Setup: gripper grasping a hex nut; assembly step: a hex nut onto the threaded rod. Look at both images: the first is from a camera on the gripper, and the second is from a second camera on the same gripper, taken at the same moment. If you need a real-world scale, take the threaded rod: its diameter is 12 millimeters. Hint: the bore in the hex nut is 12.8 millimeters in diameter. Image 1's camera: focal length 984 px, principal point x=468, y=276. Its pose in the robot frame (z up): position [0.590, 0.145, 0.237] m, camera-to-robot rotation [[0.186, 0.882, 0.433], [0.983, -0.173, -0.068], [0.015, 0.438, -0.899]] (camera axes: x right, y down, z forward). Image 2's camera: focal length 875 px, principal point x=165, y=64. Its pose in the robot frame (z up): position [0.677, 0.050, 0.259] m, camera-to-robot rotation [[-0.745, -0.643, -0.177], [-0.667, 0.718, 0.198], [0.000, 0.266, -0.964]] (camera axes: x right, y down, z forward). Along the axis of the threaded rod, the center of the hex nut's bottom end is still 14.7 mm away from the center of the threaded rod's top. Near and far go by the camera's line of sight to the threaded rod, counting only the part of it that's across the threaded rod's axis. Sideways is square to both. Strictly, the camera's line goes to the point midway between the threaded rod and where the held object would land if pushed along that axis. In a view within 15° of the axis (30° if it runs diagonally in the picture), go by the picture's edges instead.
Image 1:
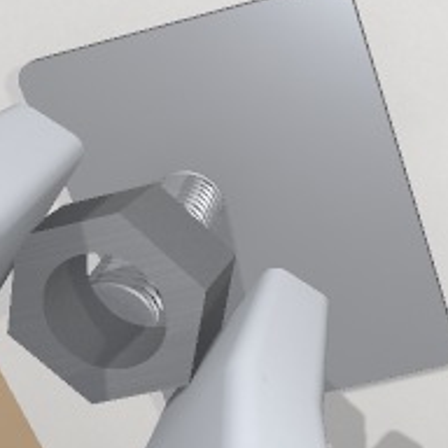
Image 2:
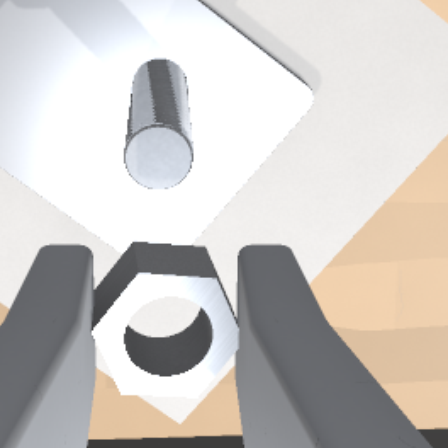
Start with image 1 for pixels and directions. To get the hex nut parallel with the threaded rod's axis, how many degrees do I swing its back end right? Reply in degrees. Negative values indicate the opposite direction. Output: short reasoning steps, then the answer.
Leading end at x=143, y=274
10 mm back along its center line: x=105, y=311
If it were straight, that would be at x=115, y=317
The difference has a component of 11.6 px left
At about 10.31 px/mm, that's 11.6 / 10.31 = 1.1 mm
Its back end leans asin(1.1 / 10) = 6° that way, so its leading end points right
So: +6
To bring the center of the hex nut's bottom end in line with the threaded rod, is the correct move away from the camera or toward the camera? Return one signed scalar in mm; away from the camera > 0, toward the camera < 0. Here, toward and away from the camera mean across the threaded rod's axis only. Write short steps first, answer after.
Image 1: leading end at x=143, y=274, threaded rod at x=112, y=323
Image 2: leading end at x=160, y=300, threaded rod at x=158, y=158
Let g be the gap along the axis, d the offset away from image 1's camera, and s the offset to the right in image 1
s ≈ 0.0 mm
In image 1 it looks -6.2 mm out along the axis: 0.56 g + 0.83 d = -6.2
In image 2 it looks 21.6 mm out along the axis: 0.37 g - 0.93 d + 0.04 s = 21.6
Solving: g = 14.7 mm, d = -17.4 mm
So: +17.4
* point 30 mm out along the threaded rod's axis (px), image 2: x=156, y=242
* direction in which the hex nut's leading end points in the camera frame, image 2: [-0.11, -0.25, 0.96]
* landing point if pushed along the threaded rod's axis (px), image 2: x=161, y=254
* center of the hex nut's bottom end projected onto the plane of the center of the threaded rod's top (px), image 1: x=177, y=222
